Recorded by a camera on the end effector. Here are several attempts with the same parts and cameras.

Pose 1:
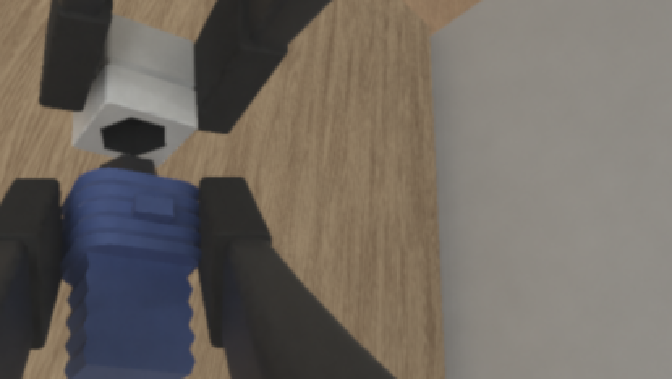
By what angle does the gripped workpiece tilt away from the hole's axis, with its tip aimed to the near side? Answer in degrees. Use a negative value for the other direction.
0

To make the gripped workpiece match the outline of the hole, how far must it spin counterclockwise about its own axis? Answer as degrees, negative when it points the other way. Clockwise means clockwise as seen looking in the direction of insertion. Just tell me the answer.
-7

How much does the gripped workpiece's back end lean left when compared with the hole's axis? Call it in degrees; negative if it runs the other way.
0

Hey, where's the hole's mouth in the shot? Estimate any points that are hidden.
[133, 137]

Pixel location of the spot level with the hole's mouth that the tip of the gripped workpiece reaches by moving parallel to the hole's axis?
[129, 143]

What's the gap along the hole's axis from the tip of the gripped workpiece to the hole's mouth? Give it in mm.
6 mm

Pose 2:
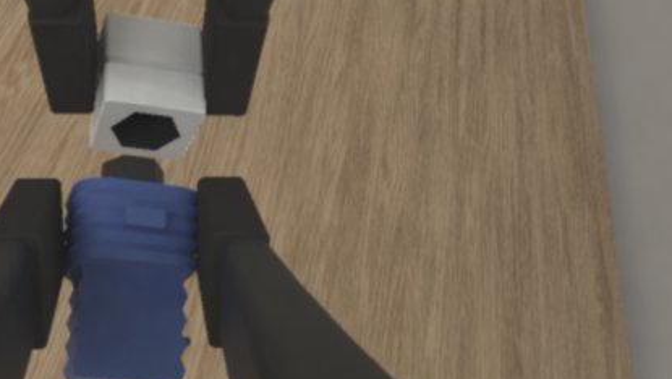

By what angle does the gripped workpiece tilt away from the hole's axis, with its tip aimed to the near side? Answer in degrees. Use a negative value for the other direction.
+9

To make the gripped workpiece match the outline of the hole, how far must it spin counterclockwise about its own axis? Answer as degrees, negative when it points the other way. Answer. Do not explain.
0

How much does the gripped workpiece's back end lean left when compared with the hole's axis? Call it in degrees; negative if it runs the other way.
+3

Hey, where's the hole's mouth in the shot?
[145, 132]

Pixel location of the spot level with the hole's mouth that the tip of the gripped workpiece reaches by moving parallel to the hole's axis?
[133, 135]

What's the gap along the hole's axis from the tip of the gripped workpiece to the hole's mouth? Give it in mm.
7 mm

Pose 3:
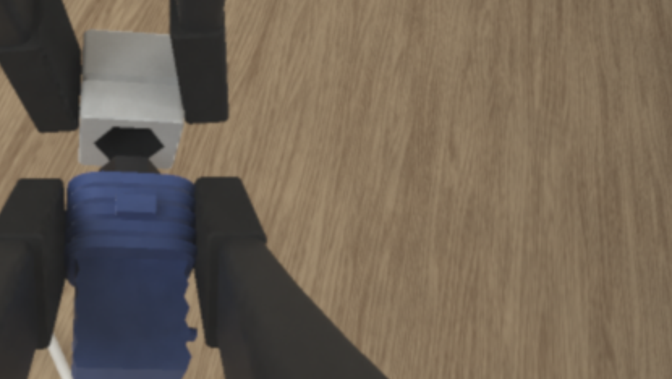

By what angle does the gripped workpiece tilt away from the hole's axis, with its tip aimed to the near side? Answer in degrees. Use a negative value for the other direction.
0

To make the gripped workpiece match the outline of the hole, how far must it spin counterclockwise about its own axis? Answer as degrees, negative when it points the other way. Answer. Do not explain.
0

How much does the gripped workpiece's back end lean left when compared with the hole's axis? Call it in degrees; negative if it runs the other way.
0

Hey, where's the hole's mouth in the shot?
[129, 144]

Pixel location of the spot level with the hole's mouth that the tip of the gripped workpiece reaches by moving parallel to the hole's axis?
[129, 145]

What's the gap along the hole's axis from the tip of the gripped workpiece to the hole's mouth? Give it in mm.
6 mm

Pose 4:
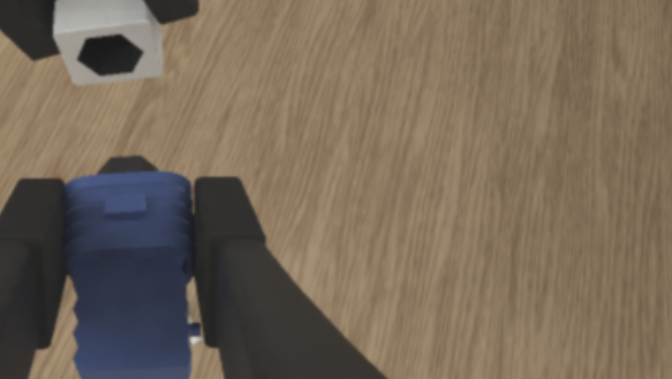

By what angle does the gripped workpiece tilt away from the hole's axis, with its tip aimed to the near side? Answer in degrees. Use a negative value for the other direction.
0

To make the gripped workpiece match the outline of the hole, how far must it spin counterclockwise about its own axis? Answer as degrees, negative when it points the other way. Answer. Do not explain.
+7

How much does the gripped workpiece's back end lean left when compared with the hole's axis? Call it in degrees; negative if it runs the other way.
-2

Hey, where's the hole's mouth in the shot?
[110, 55]

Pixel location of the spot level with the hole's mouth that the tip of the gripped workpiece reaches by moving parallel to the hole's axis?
[127, 65]

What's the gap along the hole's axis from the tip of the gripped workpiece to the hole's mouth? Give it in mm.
27 mm

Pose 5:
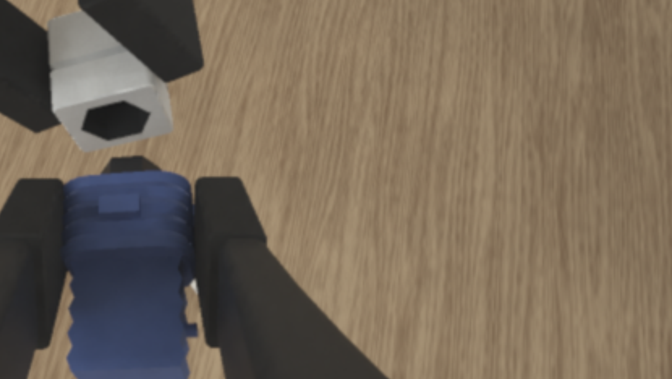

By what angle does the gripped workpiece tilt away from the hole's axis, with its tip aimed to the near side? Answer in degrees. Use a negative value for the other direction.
-2

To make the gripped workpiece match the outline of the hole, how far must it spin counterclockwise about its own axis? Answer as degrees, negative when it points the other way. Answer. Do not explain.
+8

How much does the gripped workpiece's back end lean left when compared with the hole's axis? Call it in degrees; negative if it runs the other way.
+5

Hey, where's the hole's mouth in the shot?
[115, 121]

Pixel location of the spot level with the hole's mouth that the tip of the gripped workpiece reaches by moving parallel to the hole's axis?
[126, 134]

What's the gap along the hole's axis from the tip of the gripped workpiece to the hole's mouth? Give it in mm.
9 mm

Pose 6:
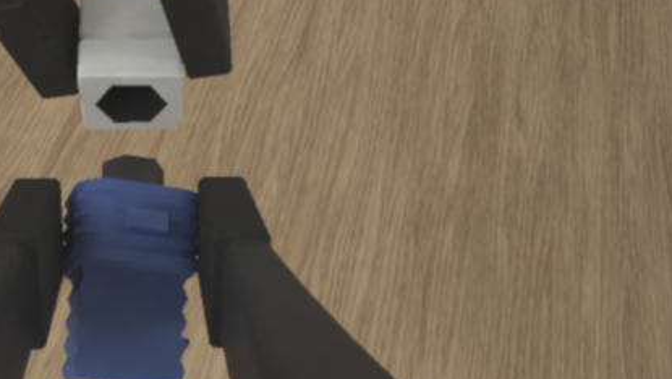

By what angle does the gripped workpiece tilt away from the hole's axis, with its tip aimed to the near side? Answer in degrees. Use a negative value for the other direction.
+10

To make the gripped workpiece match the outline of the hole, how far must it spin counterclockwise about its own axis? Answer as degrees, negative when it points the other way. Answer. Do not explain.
+16

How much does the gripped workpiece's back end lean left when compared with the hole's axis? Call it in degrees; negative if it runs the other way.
+3

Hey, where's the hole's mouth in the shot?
[131, 104]

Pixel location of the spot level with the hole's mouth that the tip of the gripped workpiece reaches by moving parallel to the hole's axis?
[133, 116]

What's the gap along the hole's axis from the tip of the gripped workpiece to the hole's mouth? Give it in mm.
12 mm

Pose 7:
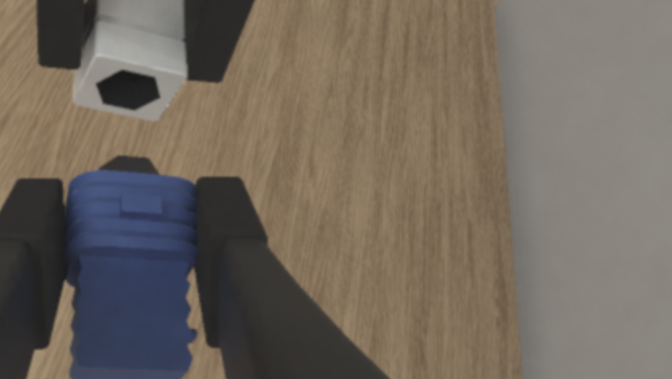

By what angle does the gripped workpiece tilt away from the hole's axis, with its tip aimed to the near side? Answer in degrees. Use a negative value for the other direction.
0

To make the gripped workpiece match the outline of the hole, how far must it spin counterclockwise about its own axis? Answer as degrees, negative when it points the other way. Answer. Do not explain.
-11

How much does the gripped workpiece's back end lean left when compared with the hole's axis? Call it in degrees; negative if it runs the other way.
0

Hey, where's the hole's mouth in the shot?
[128, 90]

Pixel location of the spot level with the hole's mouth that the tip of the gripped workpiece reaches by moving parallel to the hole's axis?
[129, 89]

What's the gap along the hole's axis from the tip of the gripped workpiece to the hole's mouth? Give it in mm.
21 mm

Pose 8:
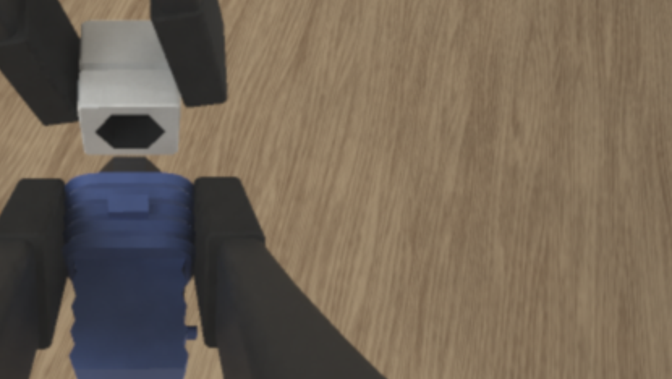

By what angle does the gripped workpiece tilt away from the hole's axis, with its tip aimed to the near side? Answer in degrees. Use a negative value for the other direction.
0

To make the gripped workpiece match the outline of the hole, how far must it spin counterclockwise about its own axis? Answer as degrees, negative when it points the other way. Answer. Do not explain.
0

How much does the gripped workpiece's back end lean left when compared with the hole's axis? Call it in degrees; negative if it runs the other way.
0

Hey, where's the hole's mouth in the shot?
[130, 132]

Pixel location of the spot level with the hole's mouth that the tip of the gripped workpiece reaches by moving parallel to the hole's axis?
[130, 132]

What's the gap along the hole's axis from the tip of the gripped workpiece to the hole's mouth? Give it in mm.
9 mm
